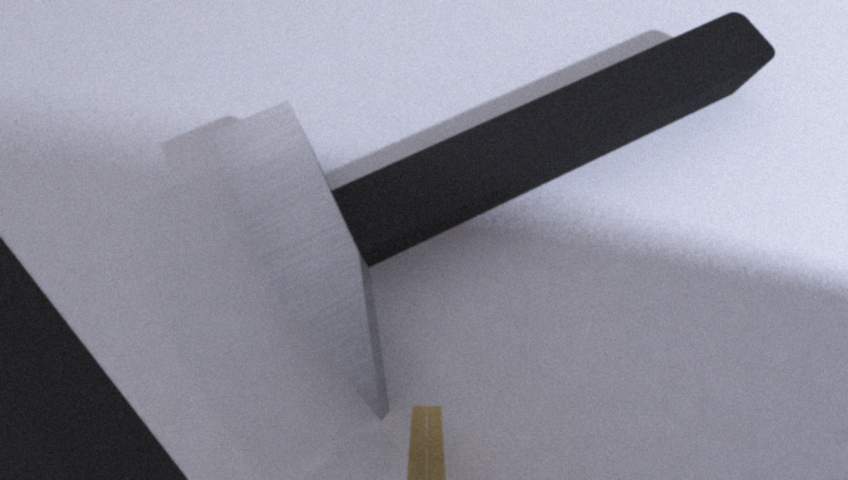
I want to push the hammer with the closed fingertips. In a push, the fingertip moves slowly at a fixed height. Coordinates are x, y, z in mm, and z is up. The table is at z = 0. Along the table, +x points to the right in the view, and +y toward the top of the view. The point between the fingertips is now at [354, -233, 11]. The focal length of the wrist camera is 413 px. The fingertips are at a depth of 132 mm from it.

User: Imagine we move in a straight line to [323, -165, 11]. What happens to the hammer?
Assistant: It slides along with almost no turn.

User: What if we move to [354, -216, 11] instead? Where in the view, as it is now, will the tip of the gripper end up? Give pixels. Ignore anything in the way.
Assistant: [426, 367]
